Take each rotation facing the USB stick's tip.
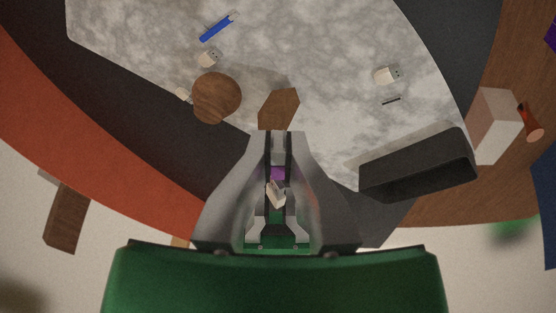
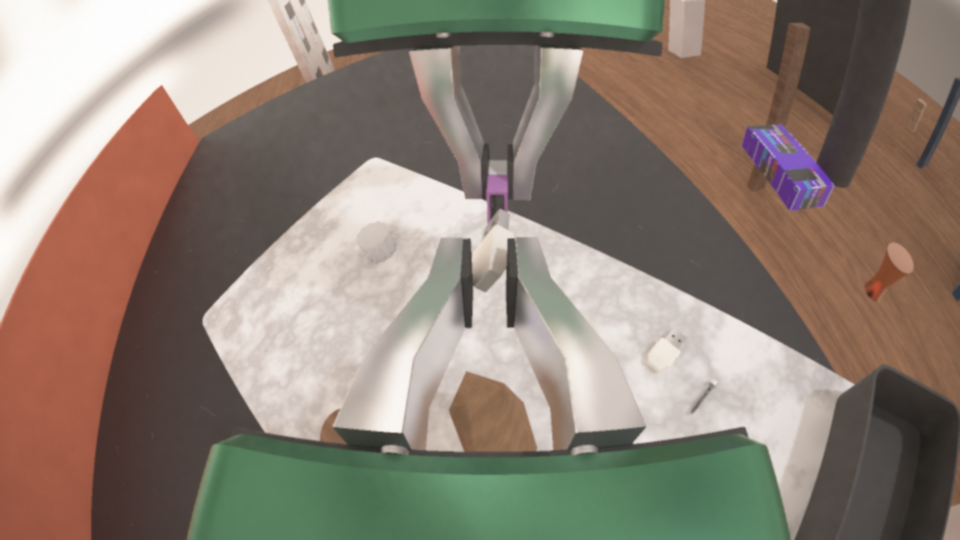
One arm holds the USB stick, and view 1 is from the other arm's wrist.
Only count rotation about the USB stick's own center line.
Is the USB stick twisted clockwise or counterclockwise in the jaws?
counterclockwise

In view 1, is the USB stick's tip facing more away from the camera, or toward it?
toward

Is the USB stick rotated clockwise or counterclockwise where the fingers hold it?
counterclockwise
